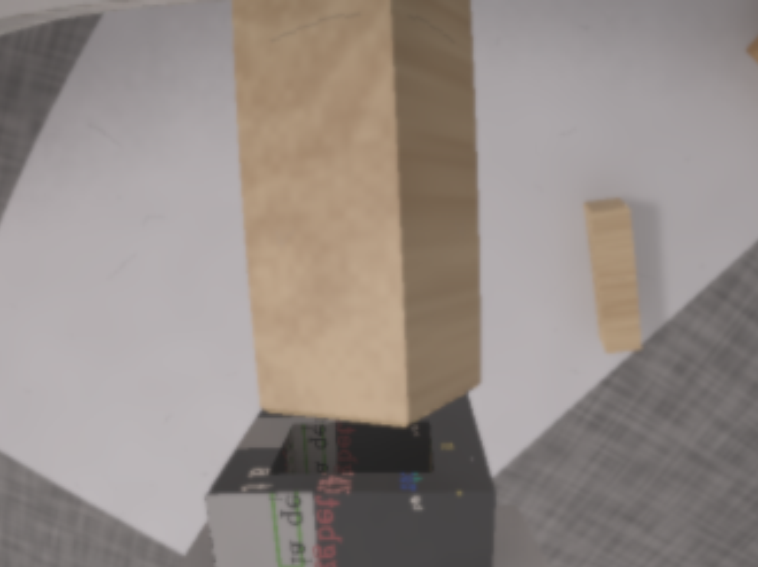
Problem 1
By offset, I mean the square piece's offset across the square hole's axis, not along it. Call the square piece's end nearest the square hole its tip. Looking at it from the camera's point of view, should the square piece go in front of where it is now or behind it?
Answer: behind

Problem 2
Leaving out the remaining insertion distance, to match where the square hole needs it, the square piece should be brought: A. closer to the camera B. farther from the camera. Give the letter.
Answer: B

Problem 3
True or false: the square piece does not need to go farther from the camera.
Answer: False

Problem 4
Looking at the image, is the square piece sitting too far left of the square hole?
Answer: No

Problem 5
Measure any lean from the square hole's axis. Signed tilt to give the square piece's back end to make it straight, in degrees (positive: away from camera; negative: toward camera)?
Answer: -2°
